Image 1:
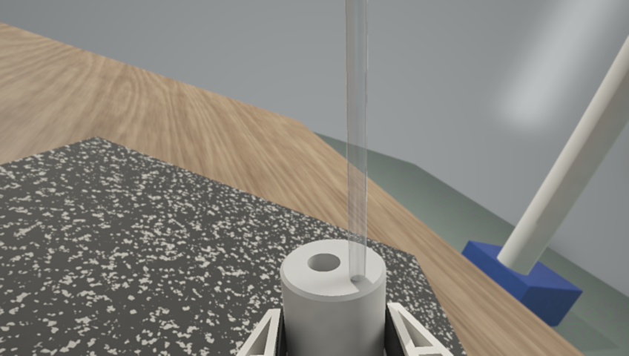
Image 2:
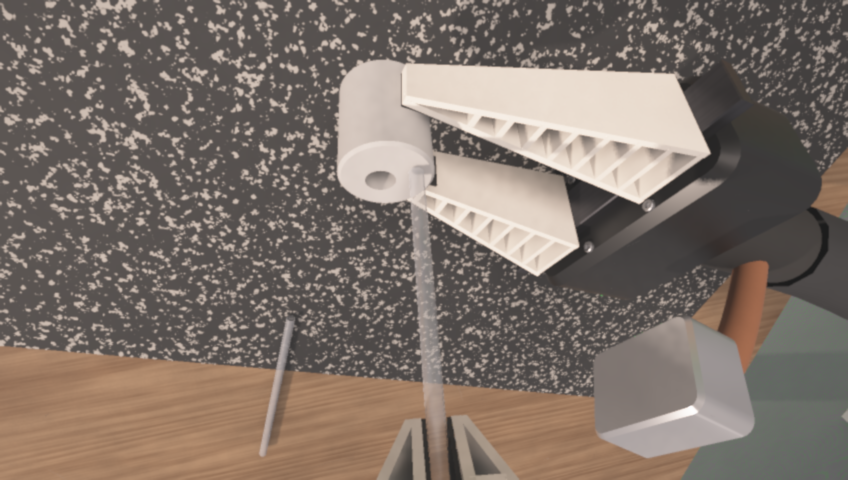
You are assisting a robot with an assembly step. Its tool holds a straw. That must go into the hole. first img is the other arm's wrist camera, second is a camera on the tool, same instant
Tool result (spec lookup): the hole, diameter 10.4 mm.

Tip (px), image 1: (357, 275)
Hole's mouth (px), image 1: (323, 262)
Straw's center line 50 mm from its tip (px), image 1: (356, 95)
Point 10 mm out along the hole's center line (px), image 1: (322, 233)
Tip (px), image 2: (416, 172)
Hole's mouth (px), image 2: (380, 180)
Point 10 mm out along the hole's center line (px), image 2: (381, 205)
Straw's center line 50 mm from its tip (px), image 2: (427, 316)
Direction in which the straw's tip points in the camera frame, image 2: [-0.07, -0.86, 0.50]
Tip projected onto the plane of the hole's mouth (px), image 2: (416, 169)
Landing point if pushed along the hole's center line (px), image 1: (357, 278)

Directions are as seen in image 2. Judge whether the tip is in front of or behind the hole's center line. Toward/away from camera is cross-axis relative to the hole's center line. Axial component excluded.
In front

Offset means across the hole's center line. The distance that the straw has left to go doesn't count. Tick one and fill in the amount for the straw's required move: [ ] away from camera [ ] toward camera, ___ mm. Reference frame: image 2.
Away from camera, 4.7 mm

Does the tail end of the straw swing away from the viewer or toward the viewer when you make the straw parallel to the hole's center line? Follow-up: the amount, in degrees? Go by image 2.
0 deg

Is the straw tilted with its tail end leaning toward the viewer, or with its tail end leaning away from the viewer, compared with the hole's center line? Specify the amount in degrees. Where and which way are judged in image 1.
0 deg

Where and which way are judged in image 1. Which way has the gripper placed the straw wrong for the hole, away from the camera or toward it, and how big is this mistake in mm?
Toward the camera, 8.3 mm.

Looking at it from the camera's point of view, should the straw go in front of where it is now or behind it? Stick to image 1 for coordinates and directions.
behind
